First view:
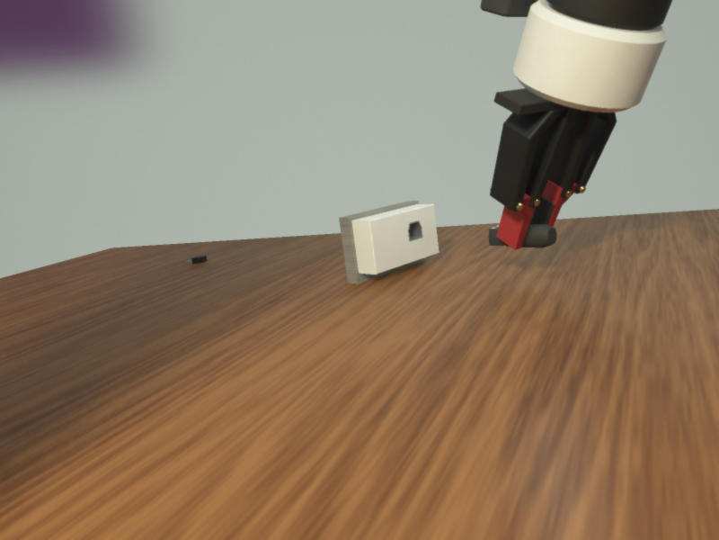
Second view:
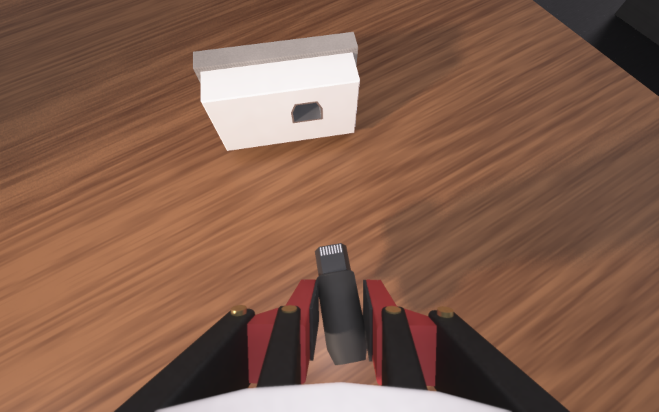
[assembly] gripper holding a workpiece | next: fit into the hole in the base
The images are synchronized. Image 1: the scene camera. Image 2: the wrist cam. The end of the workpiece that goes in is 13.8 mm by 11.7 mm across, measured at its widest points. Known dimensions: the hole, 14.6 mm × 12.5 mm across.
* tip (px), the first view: (493, 235)
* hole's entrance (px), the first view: (415, 230)
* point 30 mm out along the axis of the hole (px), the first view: (445, 231)
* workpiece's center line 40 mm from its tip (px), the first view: (545, 236)
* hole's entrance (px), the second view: (307, 112)
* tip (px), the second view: (330, 248)
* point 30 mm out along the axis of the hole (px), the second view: (315, 161)
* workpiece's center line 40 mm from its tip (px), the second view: (347, 347)
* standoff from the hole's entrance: 73.5 mm
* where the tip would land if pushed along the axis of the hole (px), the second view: (307, 115)
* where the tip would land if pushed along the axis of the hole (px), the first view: (415, 233)

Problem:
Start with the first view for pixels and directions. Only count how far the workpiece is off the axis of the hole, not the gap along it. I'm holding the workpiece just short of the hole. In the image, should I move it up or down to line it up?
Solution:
up

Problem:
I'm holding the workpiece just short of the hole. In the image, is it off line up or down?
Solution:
down

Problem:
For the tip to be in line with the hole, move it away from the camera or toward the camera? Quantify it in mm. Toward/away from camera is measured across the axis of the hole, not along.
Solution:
toward, 0.5 mm
